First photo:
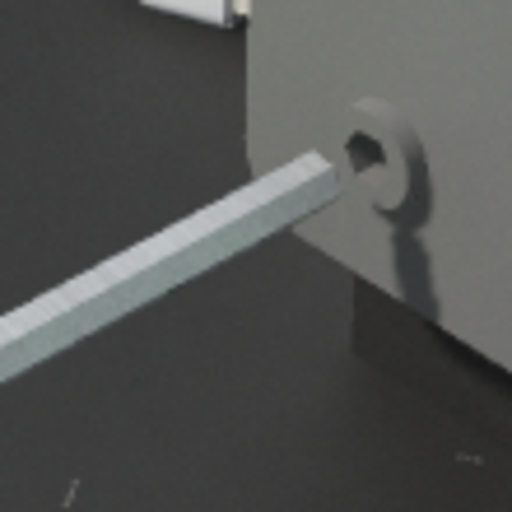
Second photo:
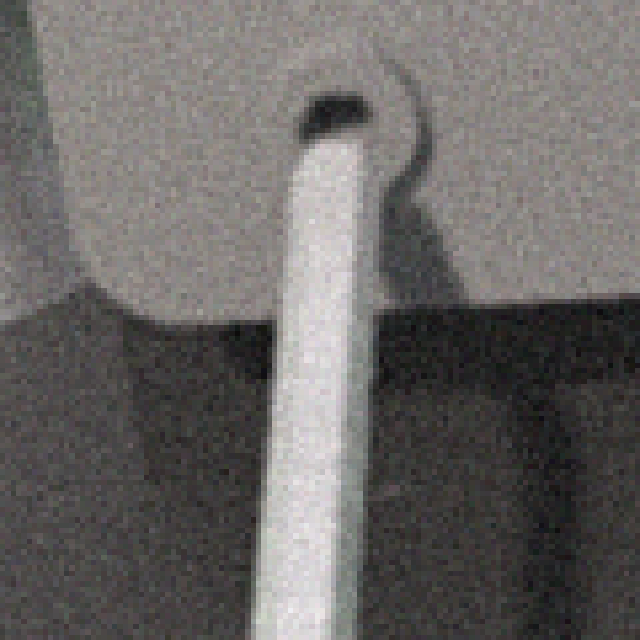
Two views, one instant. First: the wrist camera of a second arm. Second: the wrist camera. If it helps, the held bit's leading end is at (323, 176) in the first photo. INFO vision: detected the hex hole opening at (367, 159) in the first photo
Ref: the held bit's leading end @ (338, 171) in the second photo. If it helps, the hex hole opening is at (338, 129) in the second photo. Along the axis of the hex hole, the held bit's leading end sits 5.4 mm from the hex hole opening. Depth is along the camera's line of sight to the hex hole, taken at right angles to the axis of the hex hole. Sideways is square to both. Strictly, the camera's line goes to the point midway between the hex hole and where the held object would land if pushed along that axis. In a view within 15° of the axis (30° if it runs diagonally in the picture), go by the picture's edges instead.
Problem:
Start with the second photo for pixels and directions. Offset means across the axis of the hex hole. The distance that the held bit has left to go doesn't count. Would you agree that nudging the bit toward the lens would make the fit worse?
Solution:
Yes
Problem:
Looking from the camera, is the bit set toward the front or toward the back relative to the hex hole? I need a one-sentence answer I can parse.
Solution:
It is set toward the front.
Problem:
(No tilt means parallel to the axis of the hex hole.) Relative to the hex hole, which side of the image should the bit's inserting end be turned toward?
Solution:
Left
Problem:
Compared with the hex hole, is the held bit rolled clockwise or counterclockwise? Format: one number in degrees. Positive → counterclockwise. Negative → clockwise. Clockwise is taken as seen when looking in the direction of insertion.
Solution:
-5
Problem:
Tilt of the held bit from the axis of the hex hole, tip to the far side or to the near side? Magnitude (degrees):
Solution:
3° to the near side
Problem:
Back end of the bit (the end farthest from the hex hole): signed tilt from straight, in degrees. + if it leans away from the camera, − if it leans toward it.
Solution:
3°
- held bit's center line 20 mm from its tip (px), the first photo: (141, 276)
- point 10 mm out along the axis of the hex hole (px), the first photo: (285, 205)
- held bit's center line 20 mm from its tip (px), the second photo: (320, 402)
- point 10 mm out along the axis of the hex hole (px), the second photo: (339, 228)
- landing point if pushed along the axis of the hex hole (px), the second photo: (337, 119)
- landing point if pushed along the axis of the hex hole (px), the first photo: (368, 152)
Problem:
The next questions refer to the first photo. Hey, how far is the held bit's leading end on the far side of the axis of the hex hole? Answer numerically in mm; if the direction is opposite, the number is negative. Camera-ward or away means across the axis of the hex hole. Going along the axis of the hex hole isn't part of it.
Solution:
-0.5
